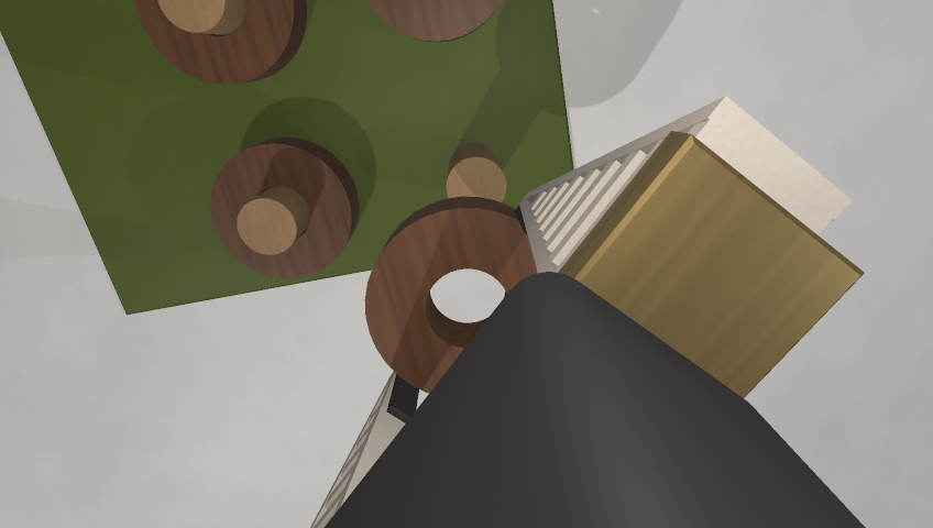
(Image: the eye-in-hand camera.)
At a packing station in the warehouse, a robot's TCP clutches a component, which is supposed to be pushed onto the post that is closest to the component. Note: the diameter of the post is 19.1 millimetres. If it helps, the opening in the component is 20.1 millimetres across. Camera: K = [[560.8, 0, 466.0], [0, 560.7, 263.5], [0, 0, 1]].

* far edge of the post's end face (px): [477, 216]
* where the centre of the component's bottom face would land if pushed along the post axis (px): [466, 243]
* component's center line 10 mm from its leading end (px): [467, 300]

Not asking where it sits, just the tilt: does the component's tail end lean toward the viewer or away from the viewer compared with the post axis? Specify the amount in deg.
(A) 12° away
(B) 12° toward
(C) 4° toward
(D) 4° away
C

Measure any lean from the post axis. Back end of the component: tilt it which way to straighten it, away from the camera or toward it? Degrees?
Away from the camera, 4°
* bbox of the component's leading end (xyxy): [376, 196, 559, 370]
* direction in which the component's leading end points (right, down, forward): [0.00, -0.28, 0.96]
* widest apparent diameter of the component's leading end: 184 px
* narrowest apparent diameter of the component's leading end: 173 px

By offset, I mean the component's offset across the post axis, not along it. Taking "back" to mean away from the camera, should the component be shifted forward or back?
forward

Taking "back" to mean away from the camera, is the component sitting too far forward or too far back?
too far back
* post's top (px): [476, 187]
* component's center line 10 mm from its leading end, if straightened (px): [467, 303]
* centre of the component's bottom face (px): [467, 287]
